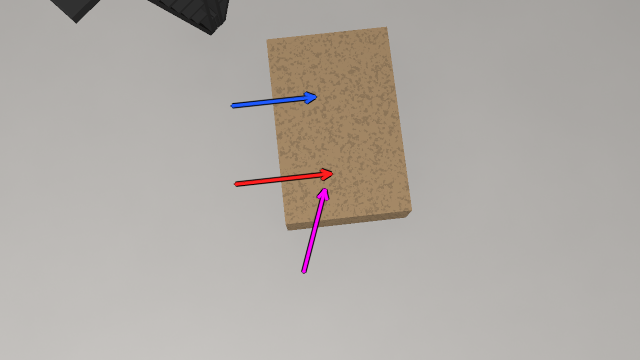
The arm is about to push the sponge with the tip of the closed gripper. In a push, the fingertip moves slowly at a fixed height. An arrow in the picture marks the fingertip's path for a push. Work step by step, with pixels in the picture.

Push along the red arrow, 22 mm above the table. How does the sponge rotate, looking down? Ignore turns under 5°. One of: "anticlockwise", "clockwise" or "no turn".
Center of mass: [337, 129]
Path: [236, 184] to [330, 173]
Looking along the push, its line passes 24 mm right of the center of mass.
Pushing on the right turns it counterclockwise.
Answer: anticlockwise
